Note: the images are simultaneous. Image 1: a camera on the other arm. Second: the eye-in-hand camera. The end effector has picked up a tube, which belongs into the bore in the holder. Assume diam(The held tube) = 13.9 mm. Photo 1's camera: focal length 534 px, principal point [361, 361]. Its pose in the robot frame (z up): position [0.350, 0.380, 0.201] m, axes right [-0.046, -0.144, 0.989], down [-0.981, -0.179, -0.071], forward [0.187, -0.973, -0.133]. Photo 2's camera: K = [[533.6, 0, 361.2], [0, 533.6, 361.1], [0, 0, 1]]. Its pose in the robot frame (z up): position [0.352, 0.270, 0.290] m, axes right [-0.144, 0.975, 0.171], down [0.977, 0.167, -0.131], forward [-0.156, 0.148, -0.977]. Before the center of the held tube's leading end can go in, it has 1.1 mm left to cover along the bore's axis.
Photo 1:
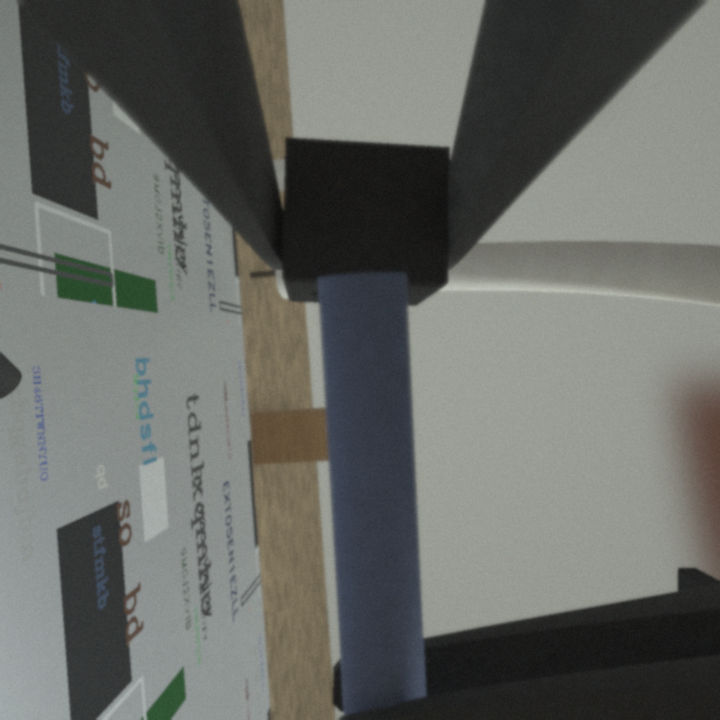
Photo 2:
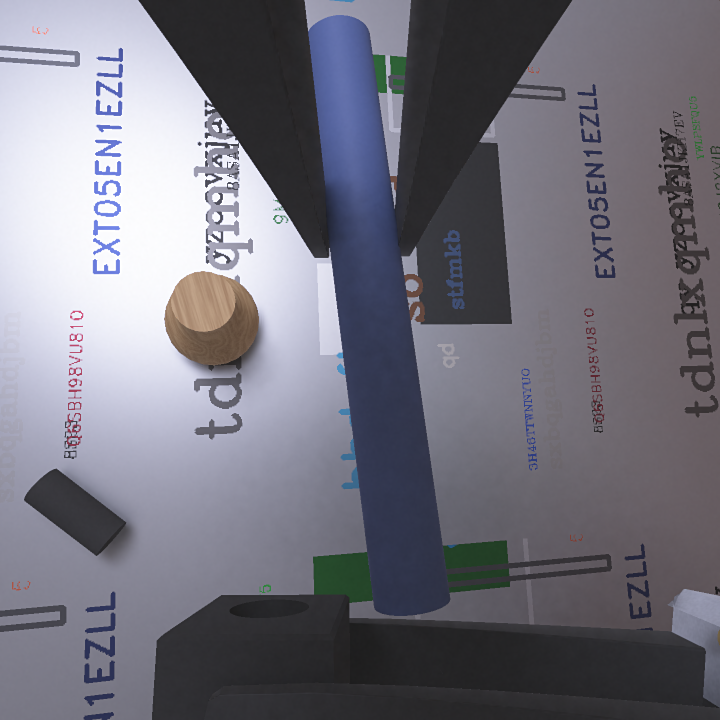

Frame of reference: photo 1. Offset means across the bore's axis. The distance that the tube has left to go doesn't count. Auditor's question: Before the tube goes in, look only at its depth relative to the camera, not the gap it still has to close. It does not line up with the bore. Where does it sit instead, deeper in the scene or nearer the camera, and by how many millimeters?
Nearer the camera, 26.1 mm

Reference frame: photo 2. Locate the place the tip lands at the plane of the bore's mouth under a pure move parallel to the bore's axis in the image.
[412, 608]

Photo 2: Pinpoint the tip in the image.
[412, 602]

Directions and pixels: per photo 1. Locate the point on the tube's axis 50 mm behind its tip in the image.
[378, 583]

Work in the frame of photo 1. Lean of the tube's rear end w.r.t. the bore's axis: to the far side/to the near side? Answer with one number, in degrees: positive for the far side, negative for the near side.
6.4

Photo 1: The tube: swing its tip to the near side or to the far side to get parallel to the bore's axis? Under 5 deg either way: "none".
far side

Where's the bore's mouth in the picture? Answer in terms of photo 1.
[346, 295]

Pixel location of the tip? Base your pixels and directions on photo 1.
[362, 276]

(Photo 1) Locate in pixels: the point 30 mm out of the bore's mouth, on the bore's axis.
[343, 441]

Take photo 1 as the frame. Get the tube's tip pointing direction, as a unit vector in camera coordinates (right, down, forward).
[-0.05, -1.00, -0.08]

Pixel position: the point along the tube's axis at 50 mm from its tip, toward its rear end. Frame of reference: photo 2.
[376, 333]

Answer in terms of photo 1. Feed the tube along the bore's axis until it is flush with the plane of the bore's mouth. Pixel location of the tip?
[362, 269]

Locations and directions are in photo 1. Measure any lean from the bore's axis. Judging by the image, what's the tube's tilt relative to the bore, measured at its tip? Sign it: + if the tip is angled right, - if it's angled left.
-4.3°

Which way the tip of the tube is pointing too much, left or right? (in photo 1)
It points too much to the left.

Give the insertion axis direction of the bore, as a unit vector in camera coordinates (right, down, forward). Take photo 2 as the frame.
[0.02, 0.98, -0.22]

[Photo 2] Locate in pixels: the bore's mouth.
[269, 608]

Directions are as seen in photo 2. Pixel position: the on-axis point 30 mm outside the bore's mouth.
[273, 444]

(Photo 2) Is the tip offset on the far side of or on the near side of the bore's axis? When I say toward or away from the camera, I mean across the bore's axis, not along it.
near side
